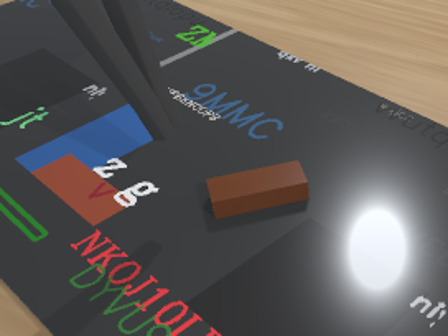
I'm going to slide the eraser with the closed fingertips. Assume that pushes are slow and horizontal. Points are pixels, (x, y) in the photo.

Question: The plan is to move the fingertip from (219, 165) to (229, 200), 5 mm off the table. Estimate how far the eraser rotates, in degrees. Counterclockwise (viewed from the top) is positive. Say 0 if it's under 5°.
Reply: 37
